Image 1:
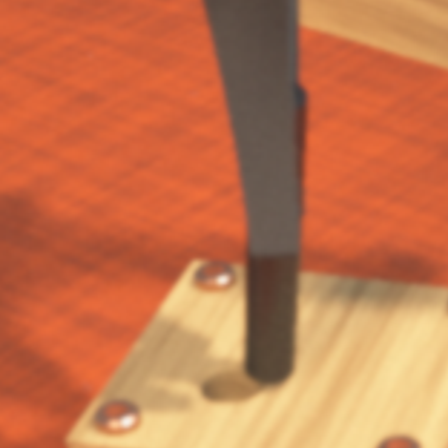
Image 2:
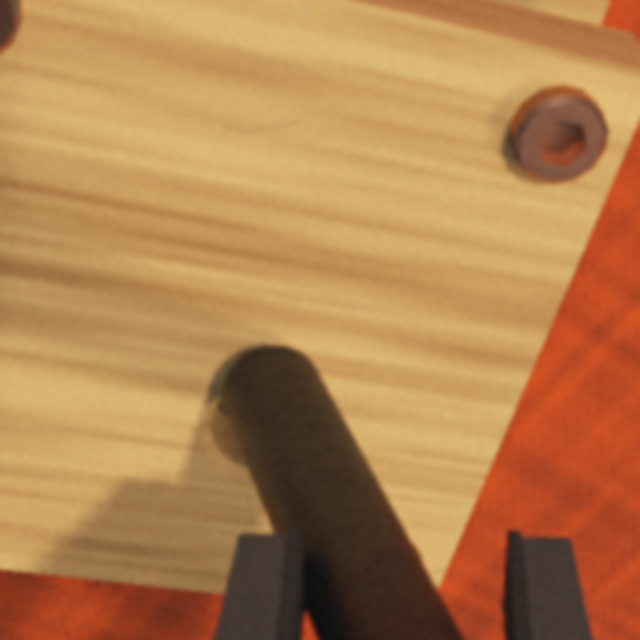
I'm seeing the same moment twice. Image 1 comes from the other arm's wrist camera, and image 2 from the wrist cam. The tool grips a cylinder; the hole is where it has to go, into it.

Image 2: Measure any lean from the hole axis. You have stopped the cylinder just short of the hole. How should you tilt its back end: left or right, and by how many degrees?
Left, 8.8°
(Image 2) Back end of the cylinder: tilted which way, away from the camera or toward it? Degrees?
Toward the camera, 7.9°
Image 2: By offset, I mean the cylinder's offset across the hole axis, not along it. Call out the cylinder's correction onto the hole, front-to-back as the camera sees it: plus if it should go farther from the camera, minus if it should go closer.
+5.8 mm
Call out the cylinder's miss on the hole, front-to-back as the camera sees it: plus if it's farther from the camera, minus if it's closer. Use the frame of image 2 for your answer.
-5.8 mm
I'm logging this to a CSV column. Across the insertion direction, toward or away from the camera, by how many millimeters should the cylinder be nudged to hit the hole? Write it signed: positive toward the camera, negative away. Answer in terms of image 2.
-5.8
